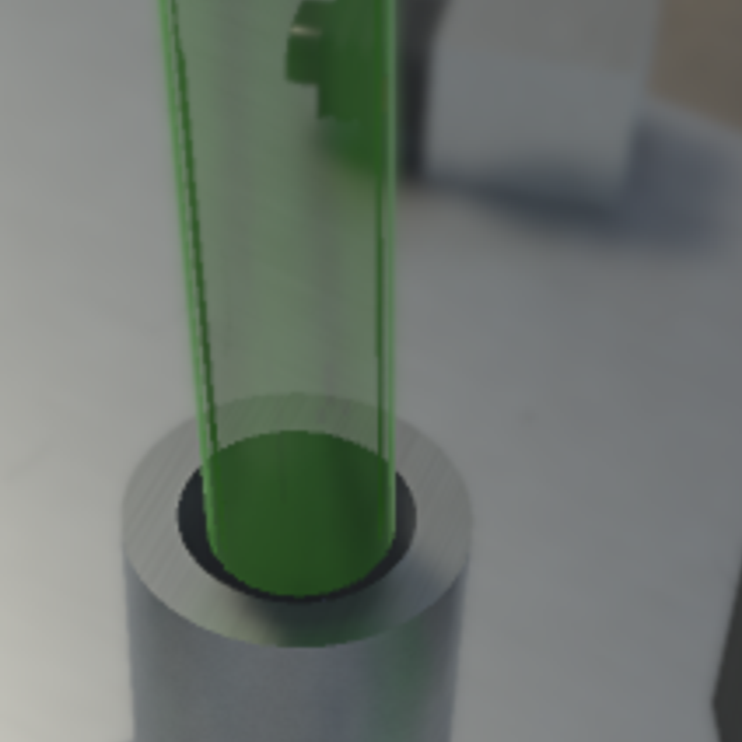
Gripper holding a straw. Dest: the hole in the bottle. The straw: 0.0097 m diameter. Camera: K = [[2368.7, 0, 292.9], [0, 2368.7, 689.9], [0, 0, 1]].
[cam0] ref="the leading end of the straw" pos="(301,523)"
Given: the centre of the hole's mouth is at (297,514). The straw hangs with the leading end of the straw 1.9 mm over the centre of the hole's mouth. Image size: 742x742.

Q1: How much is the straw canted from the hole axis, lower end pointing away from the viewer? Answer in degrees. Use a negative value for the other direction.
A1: 2.1
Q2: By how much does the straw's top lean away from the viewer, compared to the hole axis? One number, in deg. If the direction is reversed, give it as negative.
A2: -2.1
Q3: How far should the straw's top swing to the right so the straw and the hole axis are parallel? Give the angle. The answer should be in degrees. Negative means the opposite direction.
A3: 2.7
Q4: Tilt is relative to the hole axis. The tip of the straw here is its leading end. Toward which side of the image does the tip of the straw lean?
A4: Right
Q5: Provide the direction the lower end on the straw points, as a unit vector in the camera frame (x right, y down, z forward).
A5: [0.03, 0.61, 0.79]
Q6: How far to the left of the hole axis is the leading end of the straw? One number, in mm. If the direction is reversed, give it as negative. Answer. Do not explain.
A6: -0.2
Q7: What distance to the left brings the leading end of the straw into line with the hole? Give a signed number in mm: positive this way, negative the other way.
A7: 0.2
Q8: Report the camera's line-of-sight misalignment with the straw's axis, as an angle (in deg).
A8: 41.8
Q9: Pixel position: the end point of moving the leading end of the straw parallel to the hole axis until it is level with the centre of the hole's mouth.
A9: (300,549)
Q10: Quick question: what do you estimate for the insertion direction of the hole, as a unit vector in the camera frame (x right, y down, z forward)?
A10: [-0.01, 0.64, 0.77]
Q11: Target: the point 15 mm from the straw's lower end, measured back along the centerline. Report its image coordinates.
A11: (290,308)
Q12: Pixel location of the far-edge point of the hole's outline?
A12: (298,430)
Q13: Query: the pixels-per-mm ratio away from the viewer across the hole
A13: 13.6
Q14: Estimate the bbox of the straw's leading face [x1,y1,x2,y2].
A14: [207, 455, 395, 595]
